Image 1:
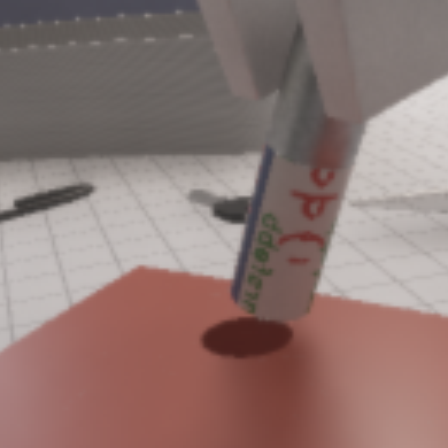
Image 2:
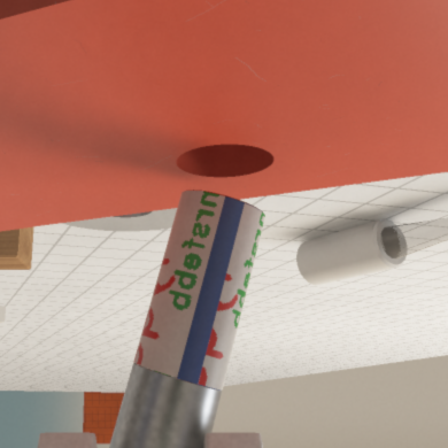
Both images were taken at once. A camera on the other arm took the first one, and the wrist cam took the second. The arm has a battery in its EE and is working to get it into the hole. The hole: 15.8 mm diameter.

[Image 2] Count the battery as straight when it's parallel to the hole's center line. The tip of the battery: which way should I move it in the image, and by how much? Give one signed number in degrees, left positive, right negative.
17°
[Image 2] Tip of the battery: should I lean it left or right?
Left.
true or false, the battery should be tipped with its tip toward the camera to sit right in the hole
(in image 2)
false
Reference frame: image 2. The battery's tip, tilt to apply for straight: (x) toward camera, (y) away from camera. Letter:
y
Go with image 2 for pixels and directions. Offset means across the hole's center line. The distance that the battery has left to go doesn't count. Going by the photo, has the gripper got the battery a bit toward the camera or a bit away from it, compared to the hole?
A bit away from the camera, 5.3 mm.
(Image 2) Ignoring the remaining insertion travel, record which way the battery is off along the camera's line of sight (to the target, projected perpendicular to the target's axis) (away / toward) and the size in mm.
Away, 5.3 mm
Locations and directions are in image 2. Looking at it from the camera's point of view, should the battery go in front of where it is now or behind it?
front
